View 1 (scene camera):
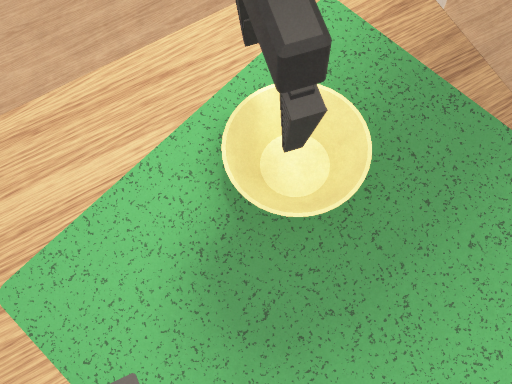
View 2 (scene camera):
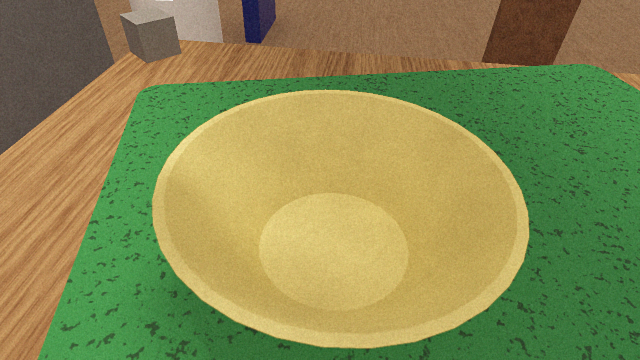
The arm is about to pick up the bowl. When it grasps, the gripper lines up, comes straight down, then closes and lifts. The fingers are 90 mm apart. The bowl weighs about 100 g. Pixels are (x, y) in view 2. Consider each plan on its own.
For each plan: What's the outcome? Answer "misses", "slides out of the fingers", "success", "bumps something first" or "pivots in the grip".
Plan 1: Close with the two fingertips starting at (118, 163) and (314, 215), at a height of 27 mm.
pivots in the grip
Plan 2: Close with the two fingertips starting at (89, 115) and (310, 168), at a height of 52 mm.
misses
